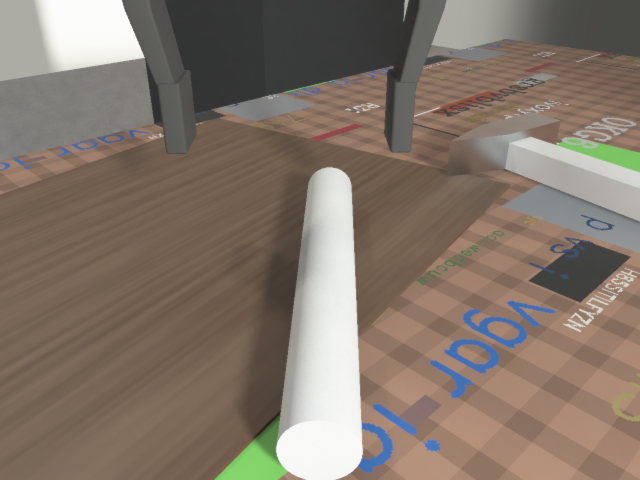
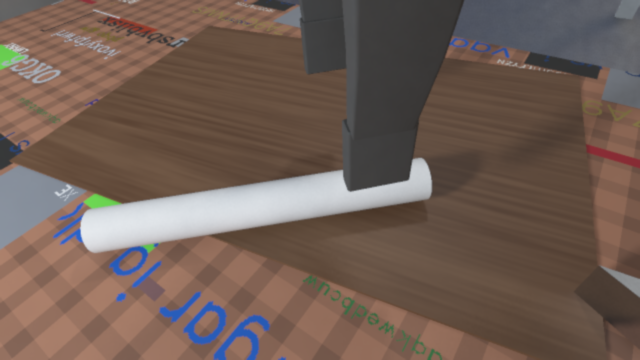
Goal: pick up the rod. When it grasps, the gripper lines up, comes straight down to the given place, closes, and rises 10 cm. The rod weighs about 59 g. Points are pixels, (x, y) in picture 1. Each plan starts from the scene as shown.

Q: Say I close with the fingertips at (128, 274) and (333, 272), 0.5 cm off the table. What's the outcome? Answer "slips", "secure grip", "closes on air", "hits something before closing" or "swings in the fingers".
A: hits something before closing

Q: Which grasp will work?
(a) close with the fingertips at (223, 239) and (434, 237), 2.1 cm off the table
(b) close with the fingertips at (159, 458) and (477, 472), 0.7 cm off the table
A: (b)

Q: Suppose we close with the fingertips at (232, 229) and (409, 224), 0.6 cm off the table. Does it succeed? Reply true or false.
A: true

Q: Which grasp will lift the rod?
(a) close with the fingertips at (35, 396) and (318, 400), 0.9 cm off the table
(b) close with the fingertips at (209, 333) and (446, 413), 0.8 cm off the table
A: (b)

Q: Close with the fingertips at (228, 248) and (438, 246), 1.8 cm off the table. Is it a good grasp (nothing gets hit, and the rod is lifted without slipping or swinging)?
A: No

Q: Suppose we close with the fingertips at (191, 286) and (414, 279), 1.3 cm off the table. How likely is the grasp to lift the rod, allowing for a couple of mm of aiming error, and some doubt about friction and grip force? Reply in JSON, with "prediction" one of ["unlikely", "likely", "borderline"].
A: {"prediction": "borderline"}
